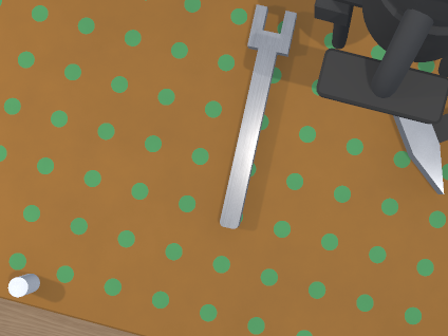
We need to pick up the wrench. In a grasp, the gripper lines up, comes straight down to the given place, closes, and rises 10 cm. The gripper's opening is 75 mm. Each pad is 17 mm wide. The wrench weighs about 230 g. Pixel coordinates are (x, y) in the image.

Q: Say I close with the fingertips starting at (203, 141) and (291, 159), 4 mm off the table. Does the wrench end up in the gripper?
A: Yes.
